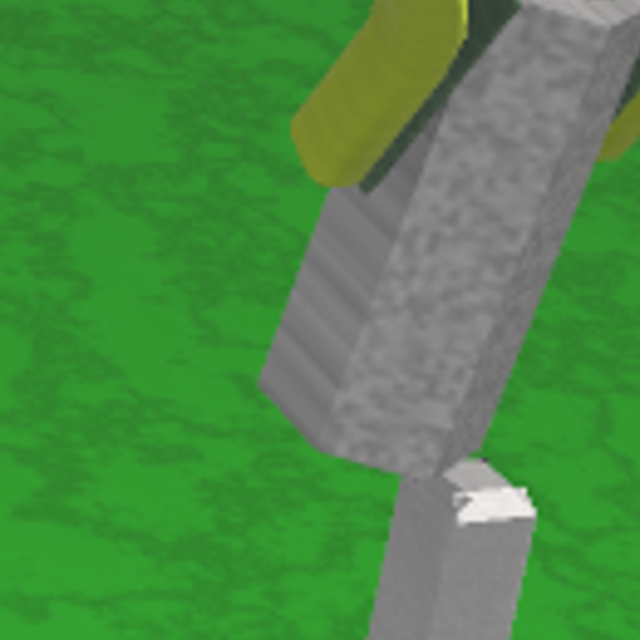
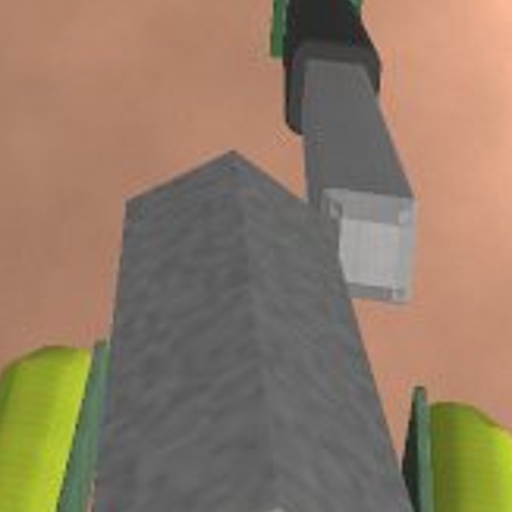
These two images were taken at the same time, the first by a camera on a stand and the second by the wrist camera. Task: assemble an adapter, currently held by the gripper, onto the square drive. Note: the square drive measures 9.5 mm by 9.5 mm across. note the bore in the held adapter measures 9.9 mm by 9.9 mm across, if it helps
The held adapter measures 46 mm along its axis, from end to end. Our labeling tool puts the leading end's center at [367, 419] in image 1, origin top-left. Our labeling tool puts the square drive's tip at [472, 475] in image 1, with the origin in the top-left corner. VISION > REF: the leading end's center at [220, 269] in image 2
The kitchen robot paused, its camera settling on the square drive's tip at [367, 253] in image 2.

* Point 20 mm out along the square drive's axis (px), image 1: [514, 280]
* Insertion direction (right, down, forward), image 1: [-0.13, 0.92, 0.36]
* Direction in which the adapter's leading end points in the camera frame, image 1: [-0.26, 0.88, 0.40]
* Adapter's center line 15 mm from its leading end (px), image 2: [227, 365]
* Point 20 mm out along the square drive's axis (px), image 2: [386, 342]
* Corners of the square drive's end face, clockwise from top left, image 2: [331, 203], [411, 214], [404, 303], [322, 291]
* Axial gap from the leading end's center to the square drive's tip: 7.5 mm
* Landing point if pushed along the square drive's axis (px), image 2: [225, 241]
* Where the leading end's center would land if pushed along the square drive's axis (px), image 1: [352, 492]
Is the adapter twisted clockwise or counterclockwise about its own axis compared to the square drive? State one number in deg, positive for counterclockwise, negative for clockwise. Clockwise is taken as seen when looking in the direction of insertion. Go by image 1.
0
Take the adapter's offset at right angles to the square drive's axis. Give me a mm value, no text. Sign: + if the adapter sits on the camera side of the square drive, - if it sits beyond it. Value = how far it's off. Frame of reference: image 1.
9.0
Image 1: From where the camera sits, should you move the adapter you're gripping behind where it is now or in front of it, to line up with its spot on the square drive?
Behind
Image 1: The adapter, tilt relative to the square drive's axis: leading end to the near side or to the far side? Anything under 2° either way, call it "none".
none
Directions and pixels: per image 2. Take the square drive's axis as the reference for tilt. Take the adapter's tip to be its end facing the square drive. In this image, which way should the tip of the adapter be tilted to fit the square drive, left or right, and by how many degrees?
Right, 5 degrees
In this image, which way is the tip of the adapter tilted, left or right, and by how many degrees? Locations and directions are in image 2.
Left, 5 degrees
